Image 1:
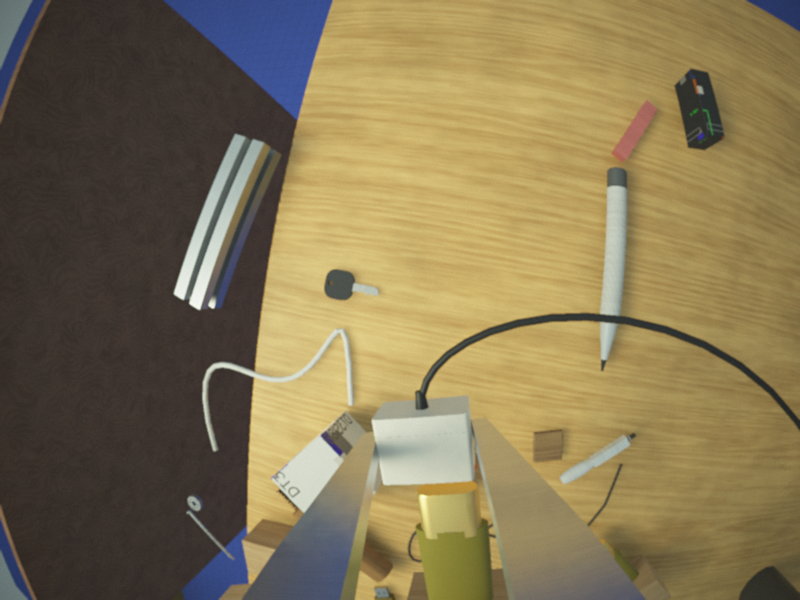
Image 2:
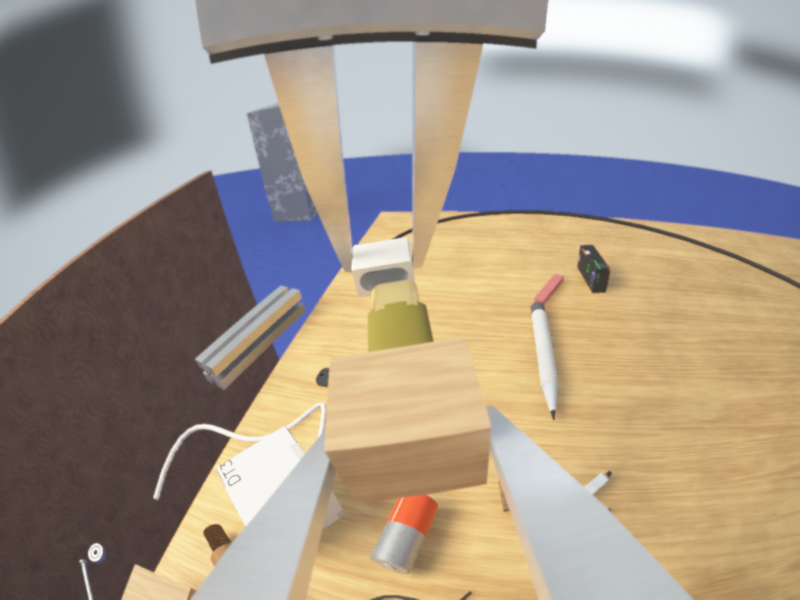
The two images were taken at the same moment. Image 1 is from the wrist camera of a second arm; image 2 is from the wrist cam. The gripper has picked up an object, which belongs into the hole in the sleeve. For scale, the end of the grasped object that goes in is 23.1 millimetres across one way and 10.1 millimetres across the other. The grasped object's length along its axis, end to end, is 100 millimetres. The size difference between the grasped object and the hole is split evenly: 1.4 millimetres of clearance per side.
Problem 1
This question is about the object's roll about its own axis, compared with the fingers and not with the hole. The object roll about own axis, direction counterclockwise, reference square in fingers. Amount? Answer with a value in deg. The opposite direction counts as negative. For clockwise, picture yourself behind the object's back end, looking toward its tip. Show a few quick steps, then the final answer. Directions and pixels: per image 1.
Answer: Across its tip, its midline runs from (417, 489) to (476, 485)
Square in the fingers, that would run from (417, 489) to (476, 485)
So it's rolled about 0°
Final answer: 0
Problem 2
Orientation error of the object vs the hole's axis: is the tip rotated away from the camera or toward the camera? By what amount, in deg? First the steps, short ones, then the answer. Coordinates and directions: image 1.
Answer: Tip at (446, 488)
50 mm back along its center line: (458, 582)
If it were straight, that would be at (457, 581)
The difference has a component of 1.2 px toward the camera
At about 1.56 px/mm, that's 1.2 / 1.56 = 0.8 mm
Its back end leans asin(0.8 / 50) = 1° that way, so its tip points away from the camera
Final answer: away, 1 degree
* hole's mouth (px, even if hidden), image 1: (430, 470)
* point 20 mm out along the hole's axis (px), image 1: (436, 514)
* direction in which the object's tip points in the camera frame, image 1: [-0.15, -0.99, -0.04]
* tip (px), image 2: (394, 289)
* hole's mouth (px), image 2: (384, 279)
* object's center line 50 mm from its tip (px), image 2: (402, 361)
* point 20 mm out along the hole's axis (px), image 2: (385, 303)
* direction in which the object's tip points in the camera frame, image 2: [-0.07, -0.60, 0.80]
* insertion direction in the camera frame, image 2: [-0.06, -0.61, 0.79]
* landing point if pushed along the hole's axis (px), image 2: (393, 280)
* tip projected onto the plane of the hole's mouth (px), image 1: (444, 468)
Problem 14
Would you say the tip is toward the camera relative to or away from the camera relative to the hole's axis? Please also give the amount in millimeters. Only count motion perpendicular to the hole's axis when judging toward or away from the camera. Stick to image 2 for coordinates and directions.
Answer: away, 0.6 mm
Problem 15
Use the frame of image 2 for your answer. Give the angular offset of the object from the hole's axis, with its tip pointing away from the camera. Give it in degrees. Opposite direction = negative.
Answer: 1
